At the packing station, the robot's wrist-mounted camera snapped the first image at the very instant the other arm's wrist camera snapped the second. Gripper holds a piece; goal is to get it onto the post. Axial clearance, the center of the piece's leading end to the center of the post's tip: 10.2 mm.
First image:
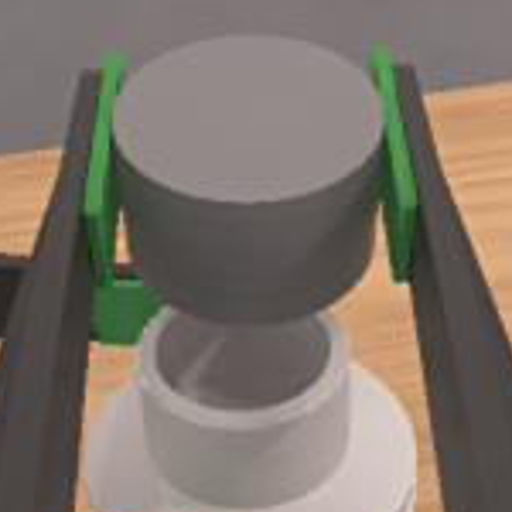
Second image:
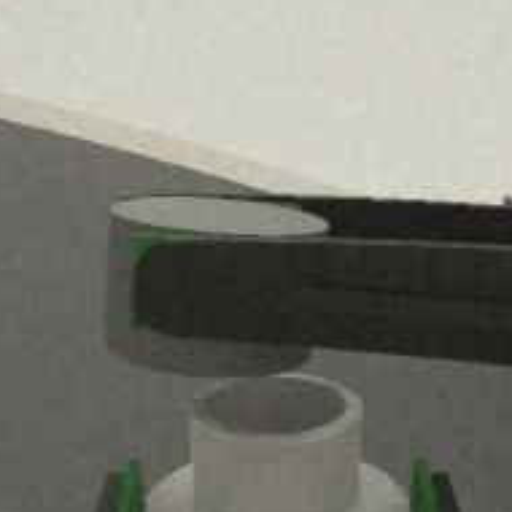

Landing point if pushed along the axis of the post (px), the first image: (254, 296)
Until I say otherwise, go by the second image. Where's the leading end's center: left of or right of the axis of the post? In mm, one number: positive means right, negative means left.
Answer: -10.1
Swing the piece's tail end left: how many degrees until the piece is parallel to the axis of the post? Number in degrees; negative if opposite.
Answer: 6
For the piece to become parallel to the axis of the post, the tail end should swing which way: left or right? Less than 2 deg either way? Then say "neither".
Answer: Left
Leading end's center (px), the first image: (250, 235)
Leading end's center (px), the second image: (208, 343)
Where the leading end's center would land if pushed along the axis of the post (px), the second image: (210, 405)
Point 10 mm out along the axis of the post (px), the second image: (275, 342)
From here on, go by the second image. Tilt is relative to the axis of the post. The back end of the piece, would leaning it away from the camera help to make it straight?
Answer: No
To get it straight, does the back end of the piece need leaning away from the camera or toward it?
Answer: Toward the camera
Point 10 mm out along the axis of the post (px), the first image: (238, 287)
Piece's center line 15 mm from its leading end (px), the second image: (216, 246)
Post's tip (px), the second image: (275, 403)
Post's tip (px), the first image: (242, 347)
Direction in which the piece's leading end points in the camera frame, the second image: [-0.12, 0.90, 0.43]
